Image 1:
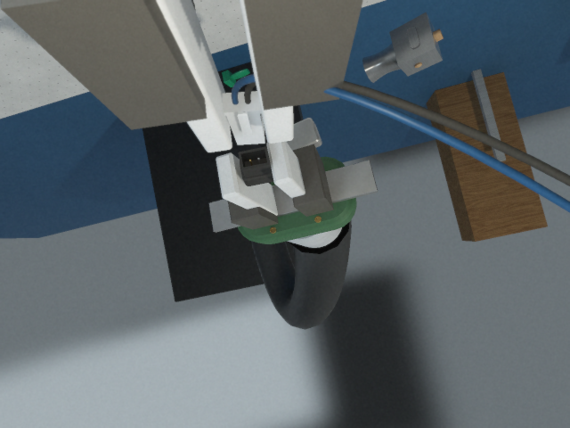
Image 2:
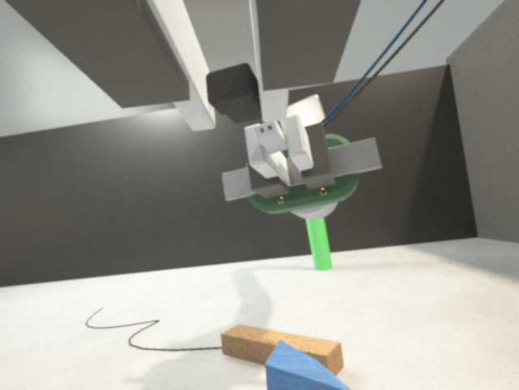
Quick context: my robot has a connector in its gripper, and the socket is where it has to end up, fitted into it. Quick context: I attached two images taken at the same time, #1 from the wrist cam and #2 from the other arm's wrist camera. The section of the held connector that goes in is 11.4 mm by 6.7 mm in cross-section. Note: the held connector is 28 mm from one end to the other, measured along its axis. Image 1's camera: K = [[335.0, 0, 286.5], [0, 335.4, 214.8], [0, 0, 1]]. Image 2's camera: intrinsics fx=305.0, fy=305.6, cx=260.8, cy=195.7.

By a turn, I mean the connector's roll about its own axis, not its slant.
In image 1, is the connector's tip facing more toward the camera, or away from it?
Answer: away
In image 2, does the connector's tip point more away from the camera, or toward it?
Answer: toward
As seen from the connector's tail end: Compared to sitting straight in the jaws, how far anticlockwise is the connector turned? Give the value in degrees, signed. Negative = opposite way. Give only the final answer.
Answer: -5
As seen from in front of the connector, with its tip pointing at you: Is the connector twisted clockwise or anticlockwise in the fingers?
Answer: anticlockwise
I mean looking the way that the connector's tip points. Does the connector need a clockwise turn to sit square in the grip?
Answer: no
